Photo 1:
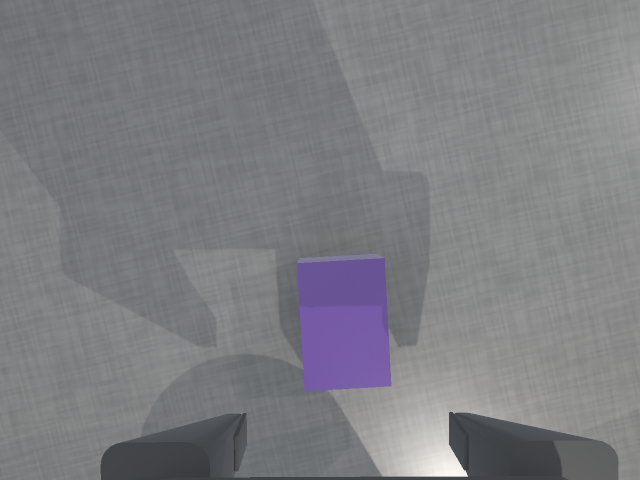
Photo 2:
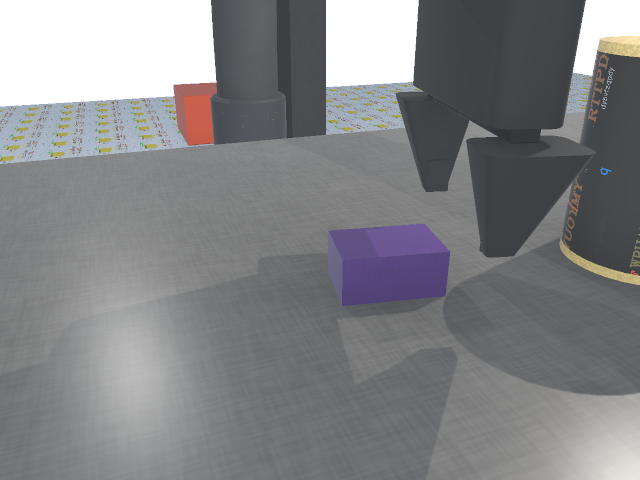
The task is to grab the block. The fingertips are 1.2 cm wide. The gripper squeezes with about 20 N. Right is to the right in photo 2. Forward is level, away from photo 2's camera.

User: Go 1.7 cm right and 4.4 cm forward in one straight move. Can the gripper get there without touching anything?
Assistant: Yes
